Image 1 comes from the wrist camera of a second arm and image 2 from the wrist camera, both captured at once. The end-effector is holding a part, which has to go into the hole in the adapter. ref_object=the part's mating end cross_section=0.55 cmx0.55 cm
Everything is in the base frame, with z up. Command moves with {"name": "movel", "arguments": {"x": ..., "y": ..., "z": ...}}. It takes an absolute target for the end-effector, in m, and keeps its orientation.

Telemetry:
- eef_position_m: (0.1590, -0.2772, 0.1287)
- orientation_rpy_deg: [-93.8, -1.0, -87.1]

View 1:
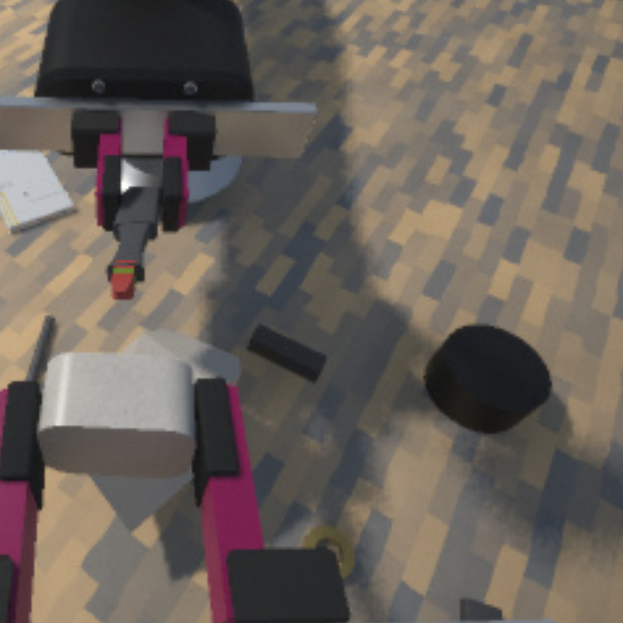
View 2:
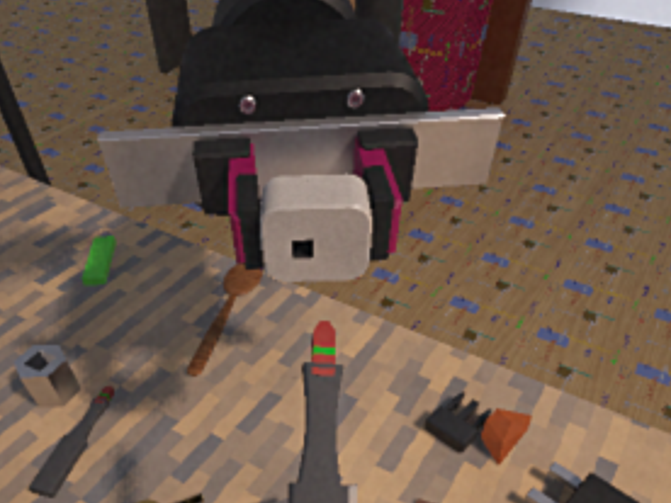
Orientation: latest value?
[-93.8, -1.0, -87.1]
